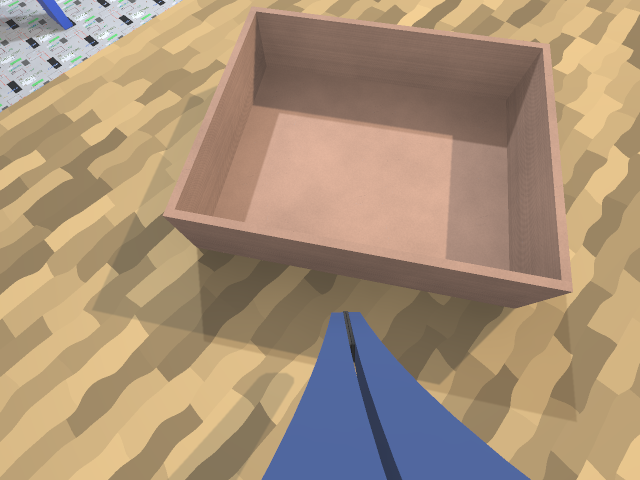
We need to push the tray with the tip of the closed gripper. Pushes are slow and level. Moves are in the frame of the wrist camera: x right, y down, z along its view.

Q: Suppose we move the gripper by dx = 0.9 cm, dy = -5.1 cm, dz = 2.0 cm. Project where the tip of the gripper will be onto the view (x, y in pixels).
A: [360, 204]

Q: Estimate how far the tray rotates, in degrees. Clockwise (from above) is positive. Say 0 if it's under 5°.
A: 0
